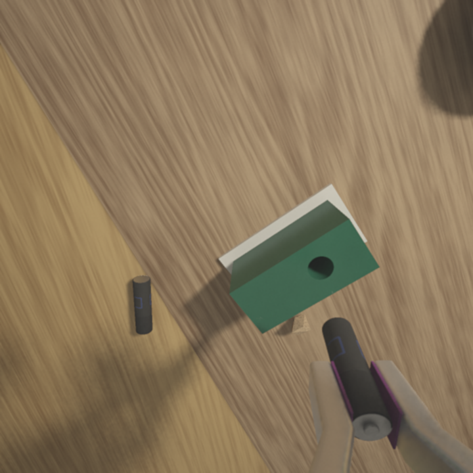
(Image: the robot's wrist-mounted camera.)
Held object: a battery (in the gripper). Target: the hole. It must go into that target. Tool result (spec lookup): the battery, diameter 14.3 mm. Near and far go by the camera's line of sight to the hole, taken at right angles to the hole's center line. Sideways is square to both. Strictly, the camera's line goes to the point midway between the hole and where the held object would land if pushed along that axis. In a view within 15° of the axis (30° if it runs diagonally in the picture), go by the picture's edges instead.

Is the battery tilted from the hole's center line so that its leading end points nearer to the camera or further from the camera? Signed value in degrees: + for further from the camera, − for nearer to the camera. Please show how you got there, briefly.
If it were straight, the battery would be seen about 39° from end-on
It's seen about 41° from end-on
Its rear end leans 41 - 39 = 2° further from the camera, so its leading end points nearer to the camera
So: -2

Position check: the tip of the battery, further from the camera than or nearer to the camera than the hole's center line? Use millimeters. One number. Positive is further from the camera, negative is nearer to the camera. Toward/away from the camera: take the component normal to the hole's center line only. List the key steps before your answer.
Leading end at [336, 328], hole at [320, 268]
Gap along the axis ≈ 44.2 mm
Pushed straight in, it lands at [316, 284]
Its miss has a component of 13.8 px further from the camera
Scale that way ≈ 1.44 px/mm
Offset = 13.8 / 1.44 = 9.6 mm
So: +9.6

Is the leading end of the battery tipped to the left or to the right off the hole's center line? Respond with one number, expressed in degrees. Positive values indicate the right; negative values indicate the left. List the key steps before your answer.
Leading end at [336, 328]
50 mm back along its center line: [370, 427]
If it were straight, that would be at [378, 423]
The difference has a component of 9.5 px to the left
At about 3.07 px/mm, that's 9.5 / 3.07 = 3.1 mm
Its rear end leans asin(3.1 / 50) = 4° that way, so its leading end points to the right
So: +4

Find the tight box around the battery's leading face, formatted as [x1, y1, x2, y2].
[321, 316, 351, 340]

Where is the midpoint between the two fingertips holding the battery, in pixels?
[350, 377]

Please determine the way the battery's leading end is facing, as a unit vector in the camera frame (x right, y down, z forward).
[0.08, -0.38, 0.92]

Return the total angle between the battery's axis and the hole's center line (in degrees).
4
